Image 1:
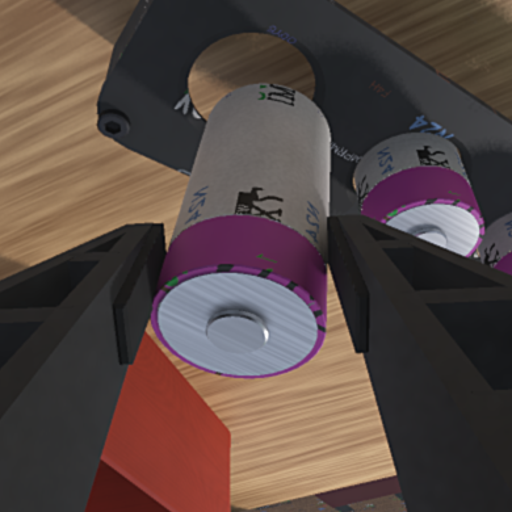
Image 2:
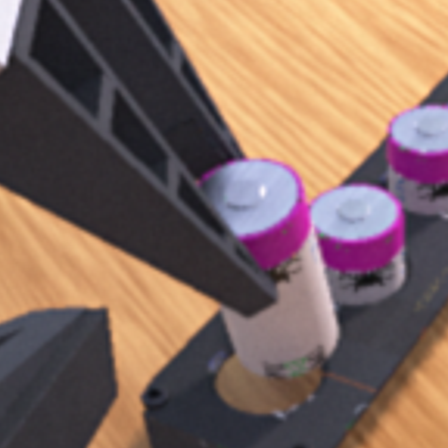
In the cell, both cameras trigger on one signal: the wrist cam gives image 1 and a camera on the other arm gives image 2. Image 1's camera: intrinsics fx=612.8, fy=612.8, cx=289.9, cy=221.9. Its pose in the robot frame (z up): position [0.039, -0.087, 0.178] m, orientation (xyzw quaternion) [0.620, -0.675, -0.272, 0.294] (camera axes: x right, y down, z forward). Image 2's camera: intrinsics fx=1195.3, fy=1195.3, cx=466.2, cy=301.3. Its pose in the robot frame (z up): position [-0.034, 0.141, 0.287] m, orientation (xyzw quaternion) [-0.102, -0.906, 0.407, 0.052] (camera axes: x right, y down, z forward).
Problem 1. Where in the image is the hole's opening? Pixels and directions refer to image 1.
(252, 93)
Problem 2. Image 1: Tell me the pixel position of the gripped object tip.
(267, 138)
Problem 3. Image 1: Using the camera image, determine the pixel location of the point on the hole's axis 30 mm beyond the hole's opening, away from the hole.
(255, 193)
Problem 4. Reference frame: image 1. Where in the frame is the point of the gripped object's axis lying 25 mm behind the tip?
(255, 217)
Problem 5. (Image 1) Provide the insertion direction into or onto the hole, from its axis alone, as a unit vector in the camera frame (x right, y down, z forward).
[-0.06, -0.73, 0.68]
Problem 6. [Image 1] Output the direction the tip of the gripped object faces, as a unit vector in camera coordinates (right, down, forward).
[0.06, -0.66, 0.75]
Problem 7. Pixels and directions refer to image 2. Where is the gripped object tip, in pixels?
(286, 338)
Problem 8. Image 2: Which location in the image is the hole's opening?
(268, 371)
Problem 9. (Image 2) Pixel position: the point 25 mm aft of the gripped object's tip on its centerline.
(267, 272)
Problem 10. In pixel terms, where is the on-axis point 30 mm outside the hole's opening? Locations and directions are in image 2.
(255, 282)
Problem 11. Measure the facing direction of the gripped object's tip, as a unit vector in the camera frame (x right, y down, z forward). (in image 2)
[0.07, 0.65, 0.76]
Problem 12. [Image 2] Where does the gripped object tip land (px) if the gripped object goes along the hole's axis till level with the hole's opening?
(289, 361)
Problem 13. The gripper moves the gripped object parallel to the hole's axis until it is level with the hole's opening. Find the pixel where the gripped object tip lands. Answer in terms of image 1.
(266, 114)
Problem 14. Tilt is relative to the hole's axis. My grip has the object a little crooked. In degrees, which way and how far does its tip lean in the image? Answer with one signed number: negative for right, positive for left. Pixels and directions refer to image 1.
-6.9°
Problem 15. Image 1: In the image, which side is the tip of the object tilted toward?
Right
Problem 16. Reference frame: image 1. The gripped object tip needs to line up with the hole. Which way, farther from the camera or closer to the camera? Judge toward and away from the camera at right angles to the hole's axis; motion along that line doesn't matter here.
Closer
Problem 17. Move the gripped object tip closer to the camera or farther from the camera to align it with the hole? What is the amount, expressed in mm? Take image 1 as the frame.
5.6 mm closer
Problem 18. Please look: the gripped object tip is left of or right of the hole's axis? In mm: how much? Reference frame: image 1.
2.9 mm right
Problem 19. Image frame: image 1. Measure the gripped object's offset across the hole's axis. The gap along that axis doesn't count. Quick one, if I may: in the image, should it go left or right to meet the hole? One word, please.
left
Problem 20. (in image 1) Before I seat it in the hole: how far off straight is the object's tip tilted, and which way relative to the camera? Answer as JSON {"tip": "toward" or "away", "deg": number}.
{"tip": "away", "deg": 6.0}
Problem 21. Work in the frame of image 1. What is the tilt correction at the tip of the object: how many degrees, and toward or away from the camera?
6.0° toward the camera
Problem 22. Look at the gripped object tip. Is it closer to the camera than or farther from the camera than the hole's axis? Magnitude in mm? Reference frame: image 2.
2.6 mm farther
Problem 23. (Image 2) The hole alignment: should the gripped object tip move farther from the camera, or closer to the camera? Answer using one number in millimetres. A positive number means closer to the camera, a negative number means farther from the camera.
2.6
